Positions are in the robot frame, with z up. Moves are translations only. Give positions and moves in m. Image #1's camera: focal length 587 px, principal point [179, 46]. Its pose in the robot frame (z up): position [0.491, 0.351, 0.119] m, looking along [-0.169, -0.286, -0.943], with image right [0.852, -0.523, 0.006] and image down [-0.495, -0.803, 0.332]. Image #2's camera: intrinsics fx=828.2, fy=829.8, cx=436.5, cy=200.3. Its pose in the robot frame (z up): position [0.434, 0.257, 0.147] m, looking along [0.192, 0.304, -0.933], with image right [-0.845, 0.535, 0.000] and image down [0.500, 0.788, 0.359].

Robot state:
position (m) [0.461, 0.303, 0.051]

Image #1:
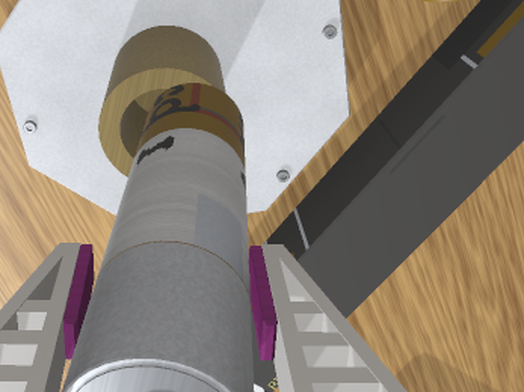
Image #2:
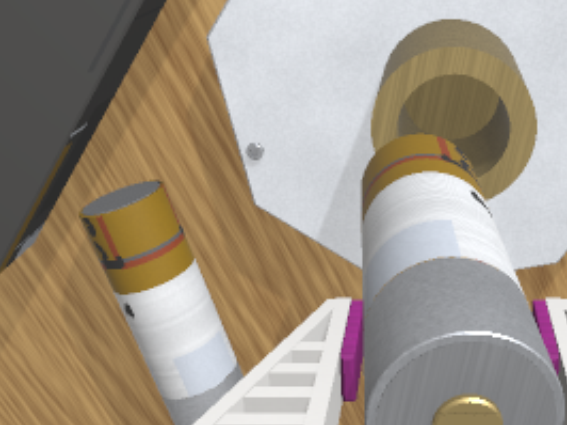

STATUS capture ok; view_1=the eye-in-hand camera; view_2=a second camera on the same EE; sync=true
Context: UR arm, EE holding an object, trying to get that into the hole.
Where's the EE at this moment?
[0.461, 0.303, 0.051]

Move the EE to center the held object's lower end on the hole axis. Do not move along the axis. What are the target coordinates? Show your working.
Now at [0.461, 0.303, 0.051]
Move by [-0.010, -0.003, 0.000]
x: 0.461 - 0.010 = 0.451
y: 0.303 - 0.003 = 0.300
z: 0.051 + 0.000 = 0.051
Answer: [0.451, 0.300, 0.051]

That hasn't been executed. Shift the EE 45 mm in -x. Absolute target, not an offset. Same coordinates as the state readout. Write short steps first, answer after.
Now at [0.461, 0.303, 0.051]
Move by [-0.045, 0.000, 0.000]
x: 0.461 - 0.045 = 0.416
y: 0.303 + 0.000 = 0.303
z: 0.051 + 0.000 = 0.051
Answer: [0.416, 0.303, 0.051]
